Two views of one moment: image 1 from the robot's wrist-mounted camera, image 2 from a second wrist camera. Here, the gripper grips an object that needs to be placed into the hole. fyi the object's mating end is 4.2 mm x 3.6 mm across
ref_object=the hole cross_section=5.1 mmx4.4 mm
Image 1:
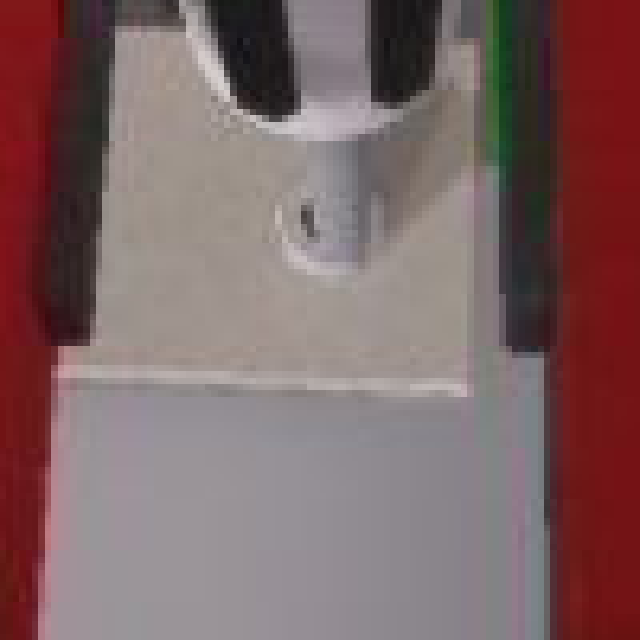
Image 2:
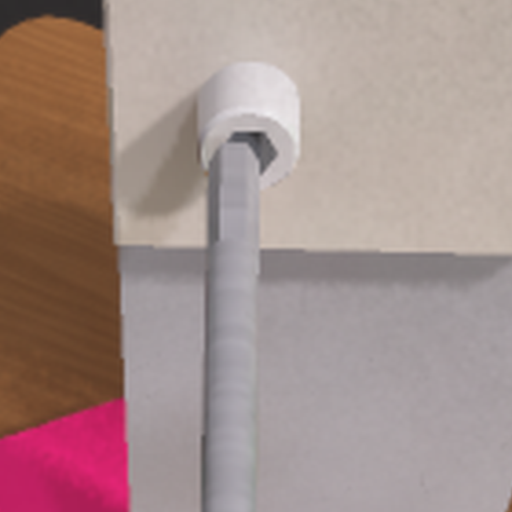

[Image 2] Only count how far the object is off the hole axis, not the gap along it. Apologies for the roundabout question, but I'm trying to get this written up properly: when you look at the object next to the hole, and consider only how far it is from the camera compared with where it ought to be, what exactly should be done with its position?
Move it farther from the camera
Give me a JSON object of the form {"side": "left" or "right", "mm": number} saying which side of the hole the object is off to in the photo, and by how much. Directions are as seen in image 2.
{"side": "left", "mm": 1}
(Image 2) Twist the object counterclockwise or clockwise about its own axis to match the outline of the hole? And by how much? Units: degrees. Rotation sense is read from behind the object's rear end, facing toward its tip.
clockwise, 2°
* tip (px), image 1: (343, 241)
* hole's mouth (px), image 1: (329, 216)
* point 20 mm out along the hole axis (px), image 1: (325, 178)
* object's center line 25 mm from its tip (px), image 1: (339, 194)
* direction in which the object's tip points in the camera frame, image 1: [0.02, 0.28, 0.96]
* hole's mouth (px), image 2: (248, 153)
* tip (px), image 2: (233, 159)
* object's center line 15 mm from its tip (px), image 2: (231, 309)
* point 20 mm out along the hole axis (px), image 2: (246, 350)
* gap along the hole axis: 3 mm
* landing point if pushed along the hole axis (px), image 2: (234, 129)
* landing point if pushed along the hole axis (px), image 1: (344, 246)
